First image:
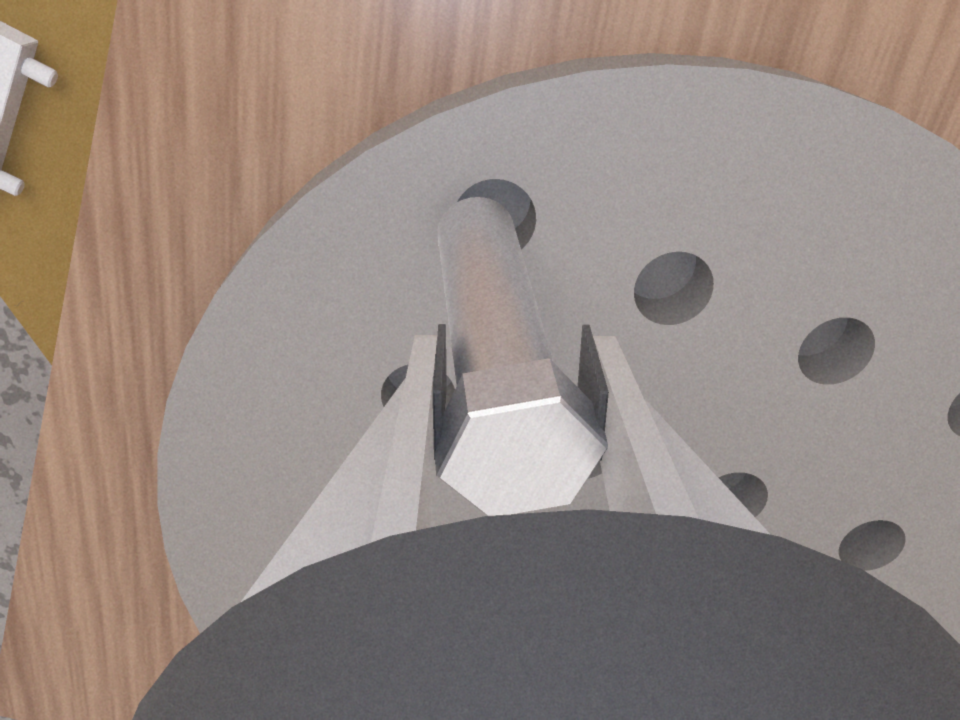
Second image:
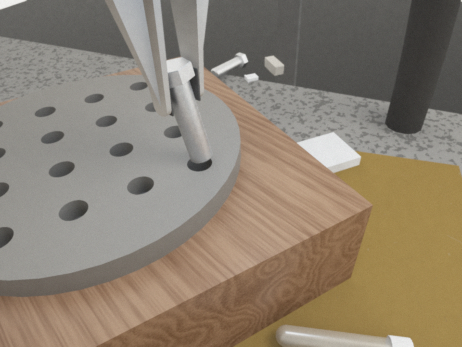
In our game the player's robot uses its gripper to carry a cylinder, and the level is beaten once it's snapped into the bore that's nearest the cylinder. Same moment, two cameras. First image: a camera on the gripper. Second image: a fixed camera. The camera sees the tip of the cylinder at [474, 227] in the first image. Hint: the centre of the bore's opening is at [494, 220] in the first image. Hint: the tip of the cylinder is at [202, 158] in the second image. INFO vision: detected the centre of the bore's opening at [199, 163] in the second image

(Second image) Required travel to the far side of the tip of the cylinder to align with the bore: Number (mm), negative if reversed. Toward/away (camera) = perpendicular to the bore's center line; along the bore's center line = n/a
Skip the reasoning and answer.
-3.8
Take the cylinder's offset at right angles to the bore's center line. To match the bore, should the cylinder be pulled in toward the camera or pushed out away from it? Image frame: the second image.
Pulled in
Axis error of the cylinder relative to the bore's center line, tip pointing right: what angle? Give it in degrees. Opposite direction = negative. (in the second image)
+10
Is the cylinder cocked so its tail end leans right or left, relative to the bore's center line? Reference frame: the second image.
Left
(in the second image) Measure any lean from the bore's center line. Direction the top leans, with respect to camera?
Away from the camera.
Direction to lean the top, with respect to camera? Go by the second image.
Toward the camera.
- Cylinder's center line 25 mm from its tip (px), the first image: [487, 290]
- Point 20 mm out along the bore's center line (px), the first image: [498, 252]
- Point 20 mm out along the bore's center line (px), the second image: [196, 140]
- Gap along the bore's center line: 1.3 mm
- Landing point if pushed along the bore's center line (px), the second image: [202, 159]
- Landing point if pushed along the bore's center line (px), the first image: [474, 225]
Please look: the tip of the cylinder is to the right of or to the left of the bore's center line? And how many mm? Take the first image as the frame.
4.4 mm left
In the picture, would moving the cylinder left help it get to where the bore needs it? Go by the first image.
No
